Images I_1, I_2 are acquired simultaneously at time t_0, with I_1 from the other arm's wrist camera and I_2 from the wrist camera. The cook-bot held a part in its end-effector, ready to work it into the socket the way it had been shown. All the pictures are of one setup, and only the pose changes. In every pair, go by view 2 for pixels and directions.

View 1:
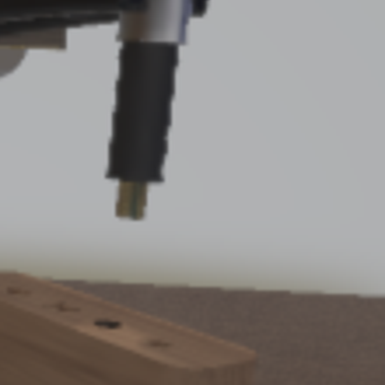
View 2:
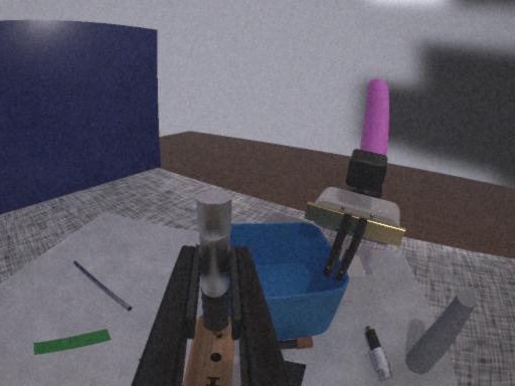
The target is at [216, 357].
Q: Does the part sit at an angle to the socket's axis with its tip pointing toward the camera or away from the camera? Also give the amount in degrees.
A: toward, 1°
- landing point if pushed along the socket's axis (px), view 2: [215, 353]

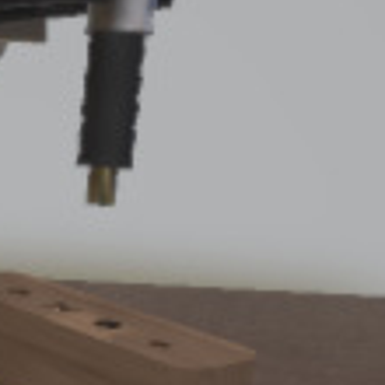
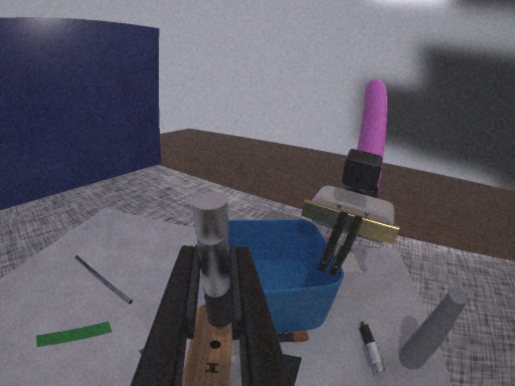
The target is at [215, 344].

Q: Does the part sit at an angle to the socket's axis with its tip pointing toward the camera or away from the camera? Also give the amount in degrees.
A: away, 3°
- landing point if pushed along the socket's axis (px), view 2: [219, 349]

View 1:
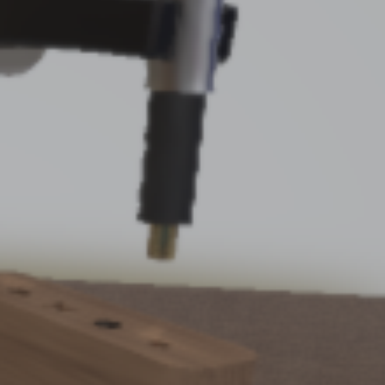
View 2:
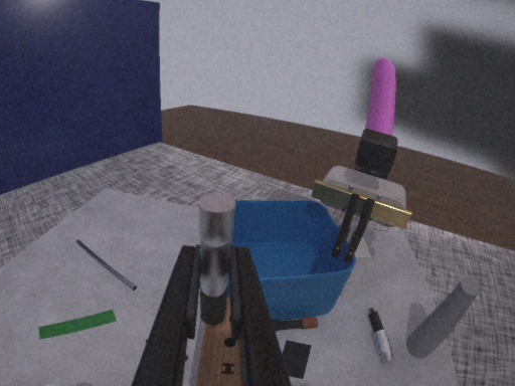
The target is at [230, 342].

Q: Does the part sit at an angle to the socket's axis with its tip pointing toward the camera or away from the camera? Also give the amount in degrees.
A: 0°
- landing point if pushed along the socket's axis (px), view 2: [212, 335]

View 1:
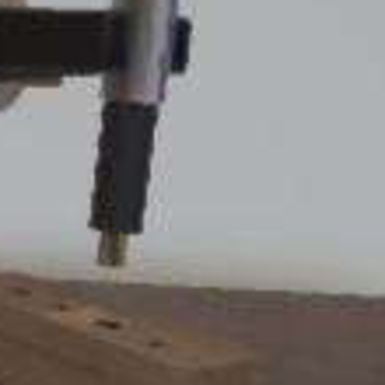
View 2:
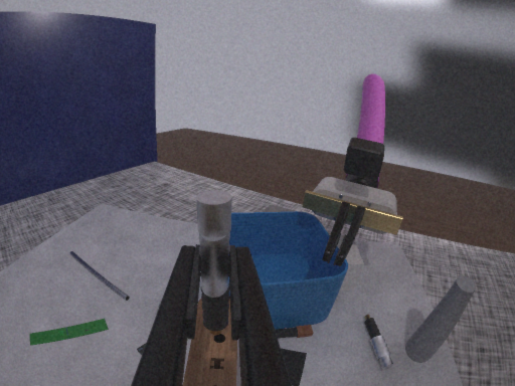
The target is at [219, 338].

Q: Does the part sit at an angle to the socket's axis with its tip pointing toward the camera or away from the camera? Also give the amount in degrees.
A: toward, 1°
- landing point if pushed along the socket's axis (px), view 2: [215, 342]

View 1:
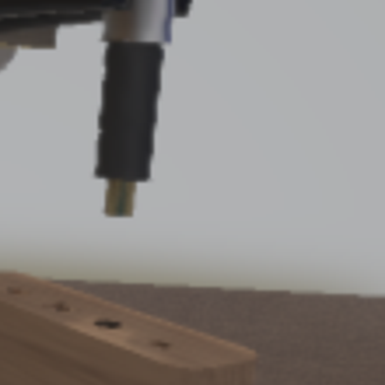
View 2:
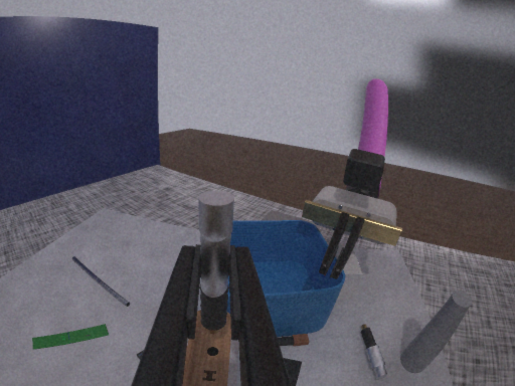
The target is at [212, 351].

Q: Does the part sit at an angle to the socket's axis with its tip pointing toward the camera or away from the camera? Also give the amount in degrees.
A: 0°
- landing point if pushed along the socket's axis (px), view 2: [212, 351]

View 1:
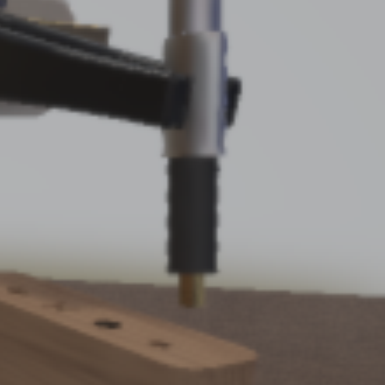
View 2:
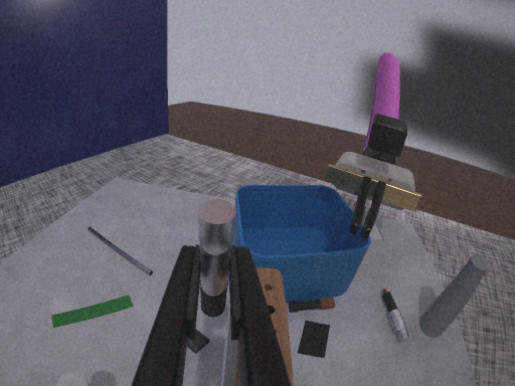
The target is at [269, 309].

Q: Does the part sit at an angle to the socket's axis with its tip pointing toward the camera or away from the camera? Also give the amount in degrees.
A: away, 7°
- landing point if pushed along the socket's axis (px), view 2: [212, 313]
